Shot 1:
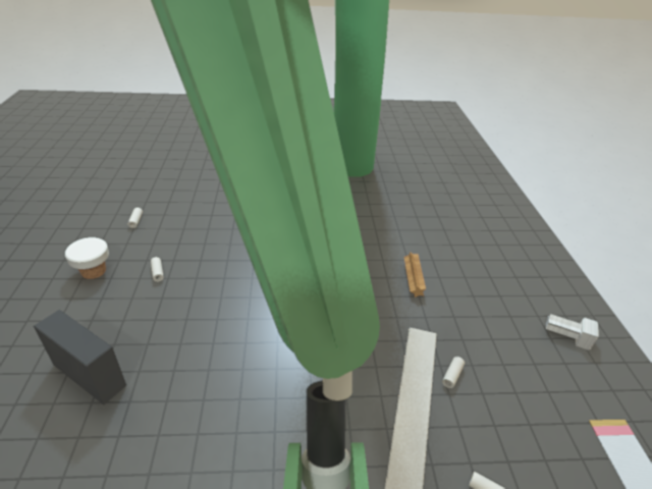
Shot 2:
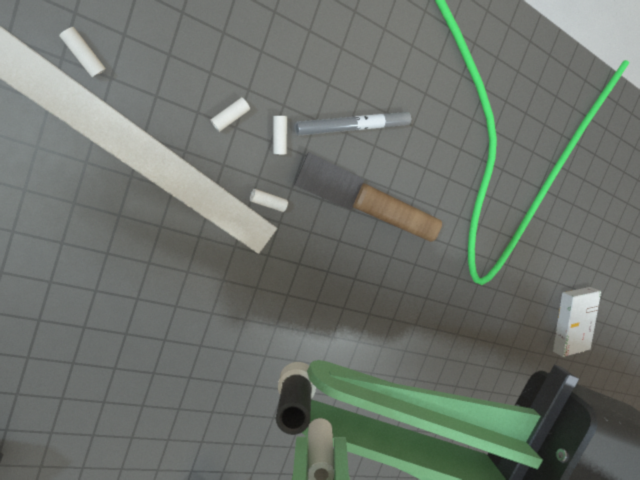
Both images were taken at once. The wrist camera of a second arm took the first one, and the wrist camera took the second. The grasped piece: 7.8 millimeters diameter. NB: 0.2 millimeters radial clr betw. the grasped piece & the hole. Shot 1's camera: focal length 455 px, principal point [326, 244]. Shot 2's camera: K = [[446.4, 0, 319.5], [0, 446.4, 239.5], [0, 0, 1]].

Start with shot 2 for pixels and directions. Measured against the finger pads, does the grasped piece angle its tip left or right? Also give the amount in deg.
Left, 1°
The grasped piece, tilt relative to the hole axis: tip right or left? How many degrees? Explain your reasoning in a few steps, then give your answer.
Tip at [320, 429]
20 mm back along its center line: [321, 471]
If it were straight, that would be at [319, 468]
The difference has a component of 1.8 px right
At about 3.52 px/mm, that's 1.8 / 3.52 = 0.5 mm
Its tail end leans asin(0.5 / 20) = 1° that way, so its tip points left
Final answer: Left, 1°
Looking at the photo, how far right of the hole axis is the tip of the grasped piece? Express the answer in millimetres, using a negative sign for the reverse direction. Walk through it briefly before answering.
Tip at [320, 429], hole at [292, 418]
Gap along the axis ≈ 5.2 mm
Pushed straight in, it lands at [320, 420]
Its miss has a component of 27.3 px right
Scale that way ≈ 2.94 px/mm
Offset = 27.3 / 2.94 = 9.3 mm
Final answer: +9.3
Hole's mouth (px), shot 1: [325, 390]
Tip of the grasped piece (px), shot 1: [337, 391]
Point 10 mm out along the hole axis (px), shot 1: [325, 359]
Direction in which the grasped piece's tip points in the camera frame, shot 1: [0.03, 0.96, 0.28]
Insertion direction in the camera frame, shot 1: [0.00, 0.97, 0.24]
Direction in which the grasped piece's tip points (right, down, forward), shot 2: [-0.02, -0.18, 0.98]
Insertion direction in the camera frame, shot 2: [0.01, -0.14, 0.99]
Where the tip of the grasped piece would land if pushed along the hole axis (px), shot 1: [337, 408]
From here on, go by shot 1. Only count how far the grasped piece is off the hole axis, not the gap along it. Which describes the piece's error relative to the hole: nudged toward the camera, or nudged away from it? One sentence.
It's nudged toward the camera.
